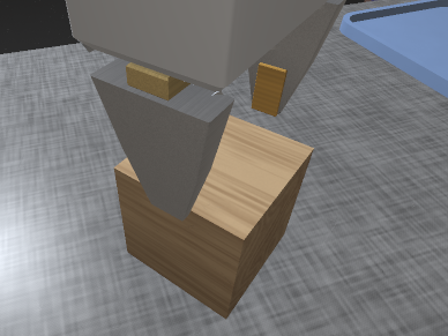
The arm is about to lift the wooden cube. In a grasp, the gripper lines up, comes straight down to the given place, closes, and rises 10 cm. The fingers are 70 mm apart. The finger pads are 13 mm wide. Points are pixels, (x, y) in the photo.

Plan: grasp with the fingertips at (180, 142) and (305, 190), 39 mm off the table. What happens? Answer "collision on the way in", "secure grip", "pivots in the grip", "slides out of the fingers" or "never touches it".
secure grip
